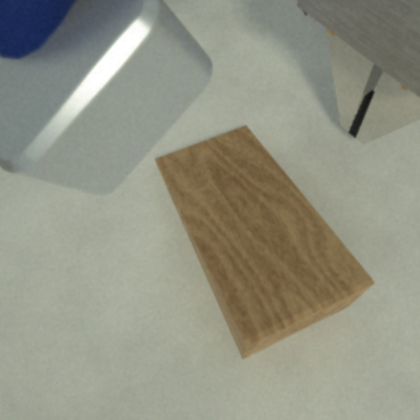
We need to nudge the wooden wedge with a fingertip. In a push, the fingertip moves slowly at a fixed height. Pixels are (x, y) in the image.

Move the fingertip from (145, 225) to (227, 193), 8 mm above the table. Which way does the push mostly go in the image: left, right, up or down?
right

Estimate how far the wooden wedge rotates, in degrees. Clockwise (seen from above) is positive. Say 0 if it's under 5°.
28
